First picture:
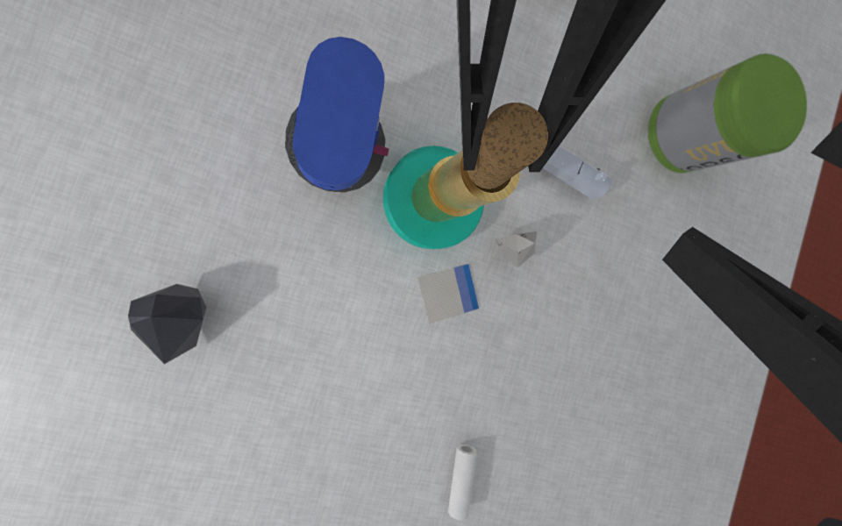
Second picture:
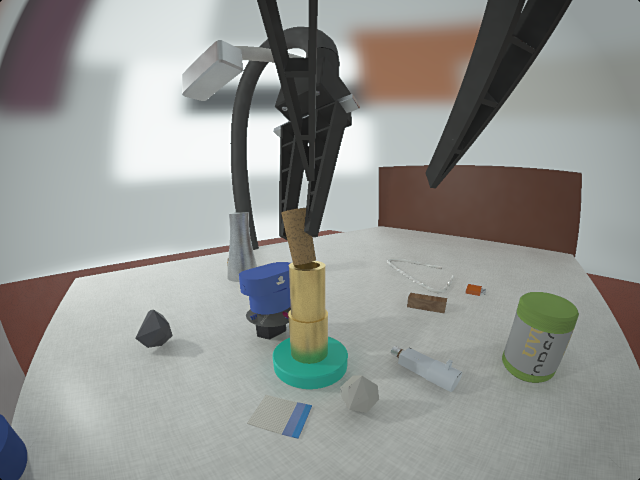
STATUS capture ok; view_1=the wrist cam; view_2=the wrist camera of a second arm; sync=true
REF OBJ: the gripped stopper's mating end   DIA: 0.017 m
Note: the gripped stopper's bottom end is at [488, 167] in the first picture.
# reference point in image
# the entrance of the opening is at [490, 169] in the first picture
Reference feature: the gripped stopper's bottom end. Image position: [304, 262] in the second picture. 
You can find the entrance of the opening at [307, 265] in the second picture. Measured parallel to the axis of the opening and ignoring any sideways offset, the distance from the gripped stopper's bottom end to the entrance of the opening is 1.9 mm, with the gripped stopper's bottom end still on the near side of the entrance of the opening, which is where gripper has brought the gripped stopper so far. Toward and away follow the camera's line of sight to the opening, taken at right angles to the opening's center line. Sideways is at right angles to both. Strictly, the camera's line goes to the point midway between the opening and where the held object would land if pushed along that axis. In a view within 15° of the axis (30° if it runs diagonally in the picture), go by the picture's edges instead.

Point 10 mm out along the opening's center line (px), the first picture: [503, 162]
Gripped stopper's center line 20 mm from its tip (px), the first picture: [501, 151]
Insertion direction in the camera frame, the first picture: [-0.24, -0.01, 0.97]
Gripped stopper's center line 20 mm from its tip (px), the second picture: [298, 232]
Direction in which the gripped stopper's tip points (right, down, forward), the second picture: [0.19, 0.98, 0.06]
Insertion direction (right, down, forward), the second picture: [0.01, 0.98, 0.19]
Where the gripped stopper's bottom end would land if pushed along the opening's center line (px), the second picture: [304, 264]
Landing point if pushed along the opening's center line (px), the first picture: [486, 168]
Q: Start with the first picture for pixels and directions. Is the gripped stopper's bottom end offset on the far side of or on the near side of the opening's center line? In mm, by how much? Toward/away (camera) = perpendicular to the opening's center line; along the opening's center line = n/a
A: 1.6 mm to the near side
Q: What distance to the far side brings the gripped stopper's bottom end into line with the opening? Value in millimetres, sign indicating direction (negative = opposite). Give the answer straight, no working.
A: 1.6
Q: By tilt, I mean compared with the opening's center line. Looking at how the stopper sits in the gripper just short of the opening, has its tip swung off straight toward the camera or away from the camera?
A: Its tip has swung 10.6° away from the camera.
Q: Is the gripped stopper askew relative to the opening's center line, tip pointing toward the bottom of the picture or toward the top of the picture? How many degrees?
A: 7.2° down
